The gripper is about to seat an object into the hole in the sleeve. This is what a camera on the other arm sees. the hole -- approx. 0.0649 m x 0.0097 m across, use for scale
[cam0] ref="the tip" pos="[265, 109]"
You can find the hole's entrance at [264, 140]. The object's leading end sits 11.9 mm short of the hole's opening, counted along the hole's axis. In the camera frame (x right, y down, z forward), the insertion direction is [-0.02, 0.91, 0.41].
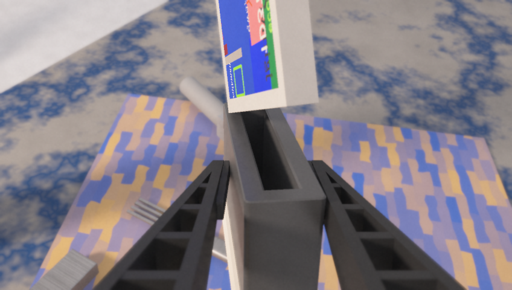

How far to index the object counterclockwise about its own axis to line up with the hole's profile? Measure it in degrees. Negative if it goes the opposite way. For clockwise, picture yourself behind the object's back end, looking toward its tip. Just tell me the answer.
-10

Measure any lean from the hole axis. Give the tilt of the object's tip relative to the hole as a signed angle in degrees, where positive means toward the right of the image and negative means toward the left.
+8°

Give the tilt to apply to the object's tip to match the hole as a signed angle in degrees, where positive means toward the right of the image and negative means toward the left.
-8°

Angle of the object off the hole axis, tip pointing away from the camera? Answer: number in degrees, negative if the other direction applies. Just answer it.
-20

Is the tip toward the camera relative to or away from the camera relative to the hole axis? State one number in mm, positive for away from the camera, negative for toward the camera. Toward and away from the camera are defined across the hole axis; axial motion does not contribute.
-2.8

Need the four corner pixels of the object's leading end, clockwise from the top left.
[228, 113], [251, 110], [319, 103], [286, 106]

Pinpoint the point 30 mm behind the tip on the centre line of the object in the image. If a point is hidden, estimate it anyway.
[254, 12]

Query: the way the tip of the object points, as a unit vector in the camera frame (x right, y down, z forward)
[0.11, 0.99, 0.07]

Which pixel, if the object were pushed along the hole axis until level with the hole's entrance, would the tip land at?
[264, 143]

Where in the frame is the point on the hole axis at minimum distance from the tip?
[265, 106]

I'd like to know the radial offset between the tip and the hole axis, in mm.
2.8 mm

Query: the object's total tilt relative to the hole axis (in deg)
22°
